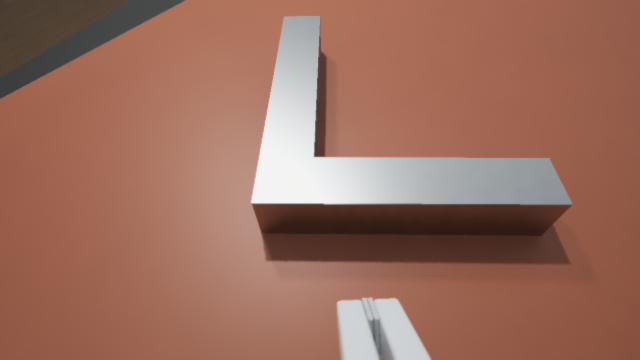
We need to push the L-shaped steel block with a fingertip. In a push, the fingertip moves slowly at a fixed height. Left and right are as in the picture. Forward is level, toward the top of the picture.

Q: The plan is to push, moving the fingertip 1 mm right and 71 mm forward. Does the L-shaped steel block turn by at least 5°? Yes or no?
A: No

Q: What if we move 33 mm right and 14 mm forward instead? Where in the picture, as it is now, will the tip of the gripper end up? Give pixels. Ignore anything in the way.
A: (457, 273)
